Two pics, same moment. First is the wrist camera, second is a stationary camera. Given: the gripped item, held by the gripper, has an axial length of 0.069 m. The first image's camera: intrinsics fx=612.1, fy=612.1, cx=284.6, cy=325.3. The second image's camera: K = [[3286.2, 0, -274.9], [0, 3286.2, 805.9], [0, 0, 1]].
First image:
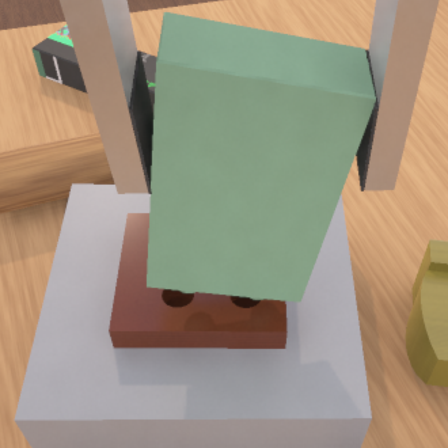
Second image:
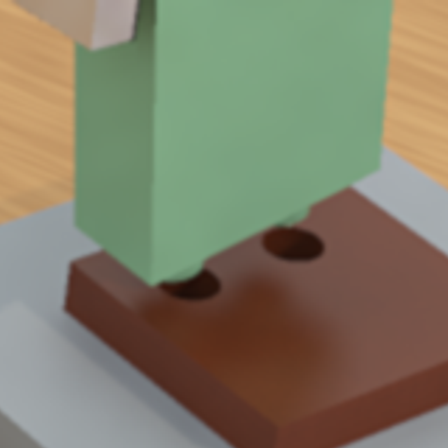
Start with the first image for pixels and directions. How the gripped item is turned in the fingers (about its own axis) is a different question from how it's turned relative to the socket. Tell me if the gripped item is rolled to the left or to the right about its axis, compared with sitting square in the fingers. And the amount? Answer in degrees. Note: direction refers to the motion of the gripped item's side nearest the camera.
Right, 0.1°
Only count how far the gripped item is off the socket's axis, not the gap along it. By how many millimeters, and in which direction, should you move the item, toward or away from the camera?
0.9 mm away from the camera
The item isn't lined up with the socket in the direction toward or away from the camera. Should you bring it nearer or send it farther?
Farther
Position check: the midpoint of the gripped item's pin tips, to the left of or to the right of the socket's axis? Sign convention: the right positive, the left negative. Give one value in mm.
3.1
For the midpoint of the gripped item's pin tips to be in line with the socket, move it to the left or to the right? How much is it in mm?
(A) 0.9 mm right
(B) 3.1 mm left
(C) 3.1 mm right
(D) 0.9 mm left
B
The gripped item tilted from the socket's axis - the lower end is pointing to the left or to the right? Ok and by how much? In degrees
Left, 8.3°
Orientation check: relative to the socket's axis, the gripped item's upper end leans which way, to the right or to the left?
Right
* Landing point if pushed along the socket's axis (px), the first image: x=223, y=297
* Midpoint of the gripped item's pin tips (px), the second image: x=226, y=237
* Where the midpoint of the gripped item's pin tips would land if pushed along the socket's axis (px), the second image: x=221, y=266
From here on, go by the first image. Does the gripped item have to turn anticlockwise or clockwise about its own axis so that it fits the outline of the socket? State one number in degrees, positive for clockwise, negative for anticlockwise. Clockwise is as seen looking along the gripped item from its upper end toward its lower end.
0.0
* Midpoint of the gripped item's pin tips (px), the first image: x=222, y=286
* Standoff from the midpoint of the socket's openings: 4.9 mm
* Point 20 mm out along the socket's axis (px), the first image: x=209, y=246
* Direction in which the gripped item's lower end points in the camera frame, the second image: [0.08, 0.67, 0.73]
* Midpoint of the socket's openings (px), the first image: x=212, y=295
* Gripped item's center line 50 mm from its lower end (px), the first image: x=252, y=138
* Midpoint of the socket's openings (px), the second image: x=241, y=263
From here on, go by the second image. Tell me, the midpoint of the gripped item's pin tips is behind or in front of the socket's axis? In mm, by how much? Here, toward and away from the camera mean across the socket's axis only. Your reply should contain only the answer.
In front, 1.7 mm
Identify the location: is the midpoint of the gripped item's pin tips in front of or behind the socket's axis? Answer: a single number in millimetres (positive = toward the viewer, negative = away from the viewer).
1.7
